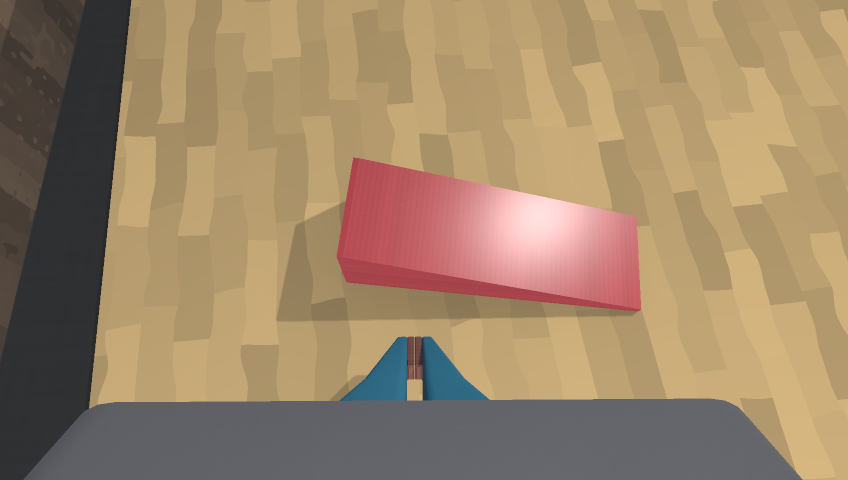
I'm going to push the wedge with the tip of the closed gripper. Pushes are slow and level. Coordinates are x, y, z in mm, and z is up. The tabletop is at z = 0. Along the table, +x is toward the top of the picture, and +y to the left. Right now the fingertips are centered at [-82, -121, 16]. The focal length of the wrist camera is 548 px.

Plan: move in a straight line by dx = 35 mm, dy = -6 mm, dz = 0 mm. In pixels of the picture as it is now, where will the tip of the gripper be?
[433, 240]

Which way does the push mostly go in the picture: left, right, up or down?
up

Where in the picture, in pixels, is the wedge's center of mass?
[458, 237]

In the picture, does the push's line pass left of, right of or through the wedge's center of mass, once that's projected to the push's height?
Left of it

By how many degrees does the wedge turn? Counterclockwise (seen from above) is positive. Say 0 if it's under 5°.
-7

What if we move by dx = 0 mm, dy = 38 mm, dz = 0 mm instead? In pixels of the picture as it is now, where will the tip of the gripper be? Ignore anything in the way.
[293, 342]
